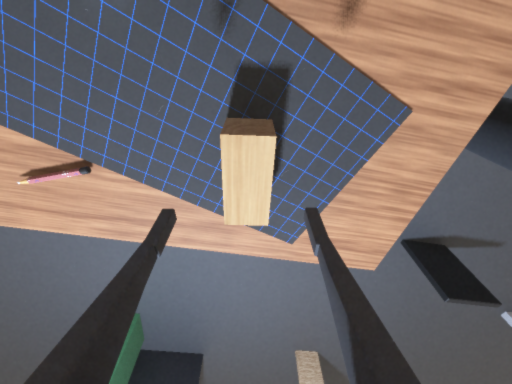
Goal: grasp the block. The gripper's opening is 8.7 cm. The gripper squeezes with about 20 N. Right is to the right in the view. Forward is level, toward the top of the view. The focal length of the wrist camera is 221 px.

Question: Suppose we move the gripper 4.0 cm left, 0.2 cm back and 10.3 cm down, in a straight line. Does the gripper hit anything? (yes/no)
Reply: yes

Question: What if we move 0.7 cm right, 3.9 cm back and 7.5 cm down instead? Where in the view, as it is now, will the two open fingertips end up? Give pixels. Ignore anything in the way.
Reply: [211, 198] and [293, 197]

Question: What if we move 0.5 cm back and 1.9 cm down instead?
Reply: [184, 203] and [298, 202]

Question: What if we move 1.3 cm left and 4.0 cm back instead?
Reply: [169, 254] and [281, 253]

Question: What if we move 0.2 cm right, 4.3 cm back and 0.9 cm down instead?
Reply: [191, 248] and [297, 247]
